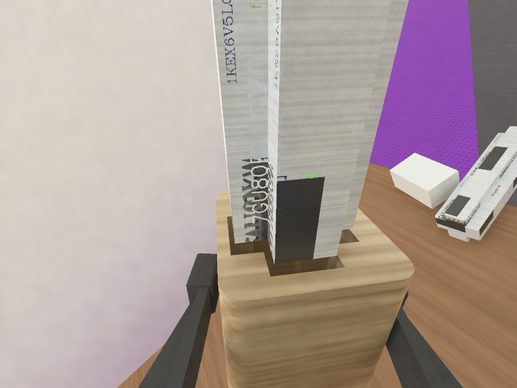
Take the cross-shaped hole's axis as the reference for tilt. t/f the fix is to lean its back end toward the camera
false
